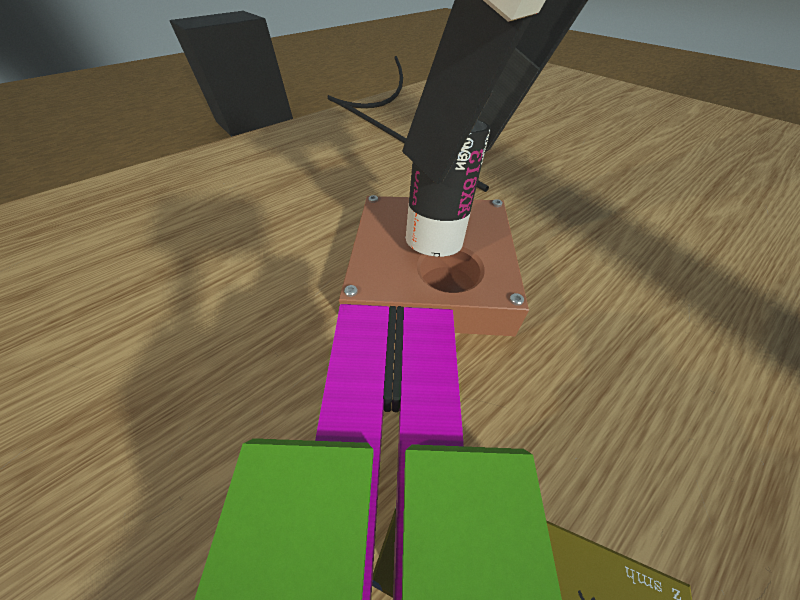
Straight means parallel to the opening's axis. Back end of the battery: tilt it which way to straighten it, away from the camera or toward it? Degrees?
Toward the camera, 10°
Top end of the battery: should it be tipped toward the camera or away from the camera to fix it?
toward
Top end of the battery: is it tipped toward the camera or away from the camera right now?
away
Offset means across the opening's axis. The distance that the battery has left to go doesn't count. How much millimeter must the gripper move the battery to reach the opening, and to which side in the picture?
10.9 mm to the right
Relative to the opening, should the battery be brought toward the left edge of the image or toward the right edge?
It should be brought toward the right edge.
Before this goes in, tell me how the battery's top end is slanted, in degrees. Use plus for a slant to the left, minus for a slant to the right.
-3°
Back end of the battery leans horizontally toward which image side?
Right
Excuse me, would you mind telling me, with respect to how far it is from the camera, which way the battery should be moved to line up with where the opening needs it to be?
Nearer the camera
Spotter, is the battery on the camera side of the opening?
No
